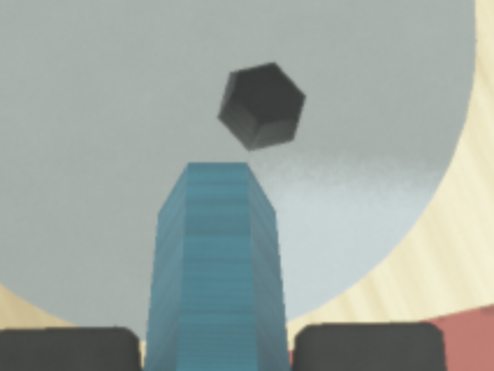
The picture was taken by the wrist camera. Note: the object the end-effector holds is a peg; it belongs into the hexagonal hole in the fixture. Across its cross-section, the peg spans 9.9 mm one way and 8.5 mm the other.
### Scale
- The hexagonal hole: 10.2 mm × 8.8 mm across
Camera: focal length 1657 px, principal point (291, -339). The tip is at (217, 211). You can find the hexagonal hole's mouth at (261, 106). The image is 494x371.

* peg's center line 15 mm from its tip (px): (217, 284)
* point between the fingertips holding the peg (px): (217, 369)
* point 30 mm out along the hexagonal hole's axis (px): (231, 164)
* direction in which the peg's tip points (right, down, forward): [-0.04, -0.04, 1.00]

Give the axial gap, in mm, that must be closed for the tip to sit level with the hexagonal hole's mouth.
Hard to tell when looking along the axis: roughly 35 to 55 mm. A look from the side would settle it.
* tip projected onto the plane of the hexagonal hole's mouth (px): (264, 116)
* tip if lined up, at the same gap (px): (213, 198)

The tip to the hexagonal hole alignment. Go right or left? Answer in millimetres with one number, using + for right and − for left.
-0.3

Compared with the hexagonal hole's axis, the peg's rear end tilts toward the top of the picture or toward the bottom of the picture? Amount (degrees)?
down, 7 degrees

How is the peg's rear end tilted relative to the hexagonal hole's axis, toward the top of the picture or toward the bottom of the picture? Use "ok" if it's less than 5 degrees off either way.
down

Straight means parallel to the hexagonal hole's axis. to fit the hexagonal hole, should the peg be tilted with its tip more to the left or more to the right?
right

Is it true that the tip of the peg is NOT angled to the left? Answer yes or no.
no

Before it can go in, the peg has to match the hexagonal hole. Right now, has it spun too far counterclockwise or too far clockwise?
clockwise

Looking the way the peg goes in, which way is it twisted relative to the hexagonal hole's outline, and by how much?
Clockwise, 14°

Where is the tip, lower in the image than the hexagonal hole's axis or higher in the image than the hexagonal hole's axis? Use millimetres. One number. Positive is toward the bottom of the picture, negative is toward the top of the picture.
+1.1
